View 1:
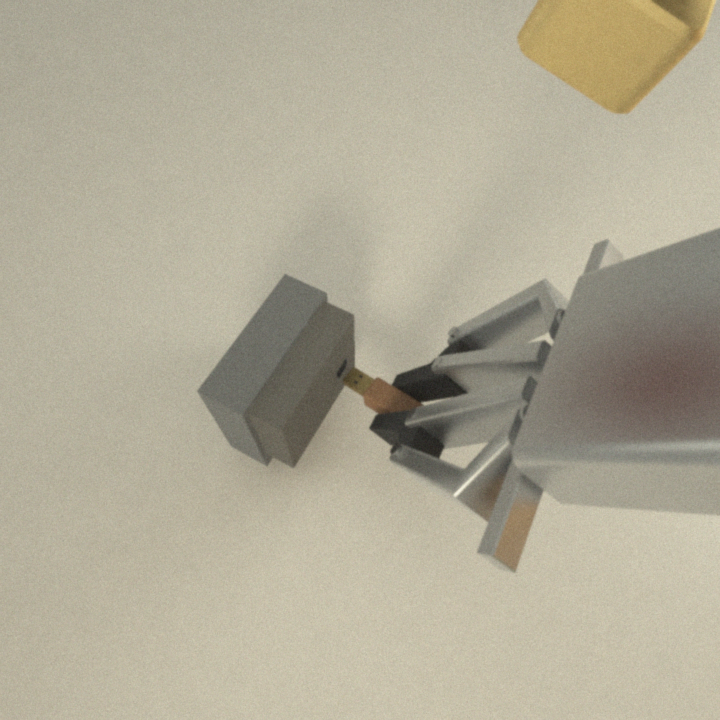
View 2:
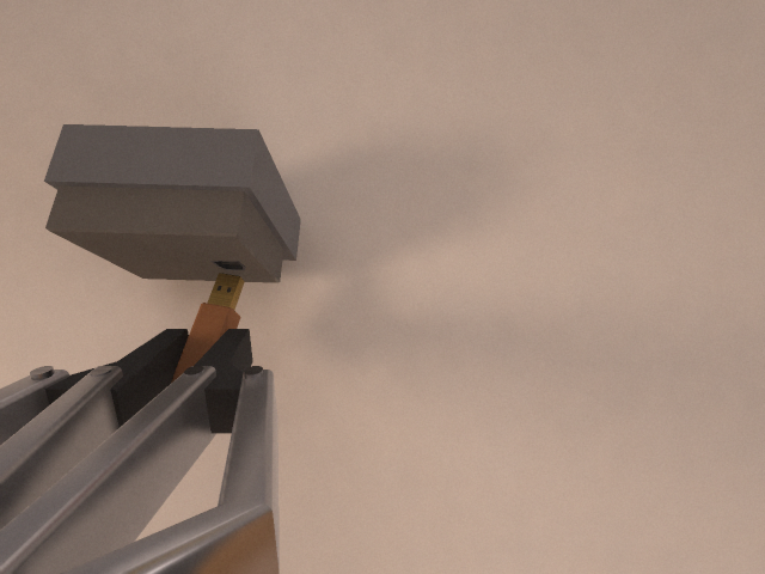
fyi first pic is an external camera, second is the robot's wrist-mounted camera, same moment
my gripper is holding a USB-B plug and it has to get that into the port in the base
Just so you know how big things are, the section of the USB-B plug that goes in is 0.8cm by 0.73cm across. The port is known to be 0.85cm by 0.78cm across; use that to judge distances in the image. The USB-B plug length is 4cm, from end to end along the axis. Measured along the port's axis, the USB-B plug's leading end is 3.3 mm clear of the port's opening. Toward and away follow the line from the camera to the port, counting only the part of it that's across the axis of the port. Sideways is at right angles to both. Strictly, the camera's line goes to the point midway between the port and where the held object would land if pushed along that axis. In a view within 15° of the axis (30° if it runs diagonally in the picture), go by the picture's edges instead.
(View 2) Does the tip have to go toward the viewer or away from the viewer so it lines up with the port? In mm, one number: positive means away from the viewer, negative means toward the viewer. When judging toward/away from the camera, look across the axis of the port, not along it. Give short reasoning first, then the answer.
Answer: View 2: tip at [233, 278], port at [230, 265]
View 1: tip at [348, 376], port at [341, 369]
Let g be the gap along the axis, d the offset away from view 2's camera, and s the offset to the right in view 2
s ≈ 1.7 mm
In view 2 it looks 4.3 mm out along the axis: 0.95 g + 0.3 d = 4.3
In view 1 it looks 1.7 mm across the axis (down is positive): 0.72 d - 0.69 s = 1.7
Solving: g = 3.3 mm, d = 4.0 mm
=> -4.0
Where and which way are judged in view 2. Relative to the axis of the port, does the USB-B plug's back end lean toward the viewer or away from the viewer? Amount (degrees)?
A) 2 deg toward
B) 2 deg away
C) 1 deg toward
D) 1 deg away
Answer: A
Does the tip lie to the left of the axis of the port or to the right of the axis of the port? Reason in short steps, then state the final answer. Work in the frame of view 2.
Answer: Tip at [233, 278], port at [230, 265]
Gap along the axis ≈ 3.3 mm
Pushed straight in, it lands at [234, 269]
Its miss has a component of 5.2 px to the right
Scale that way ≈ 3.0 px/mm
Offset = 5.2 / 3.0 = 1.7 mm
=> Right
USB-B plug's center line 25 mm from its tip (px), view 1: [395, 406]
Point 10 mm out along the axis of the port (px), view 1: [362, 379]
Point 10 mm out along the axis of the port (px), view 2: [225, 293]
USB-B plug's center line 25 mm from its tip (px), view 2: [208, 345]
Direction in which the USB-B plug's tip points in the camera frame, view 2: [0.18, -0.90, 0.39]
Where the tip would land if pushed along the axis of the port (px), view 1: [342, 373]
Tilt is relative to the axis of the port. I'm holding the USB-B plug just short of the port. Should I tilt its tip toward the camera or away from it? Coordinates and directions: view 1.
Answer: Toward the camera.
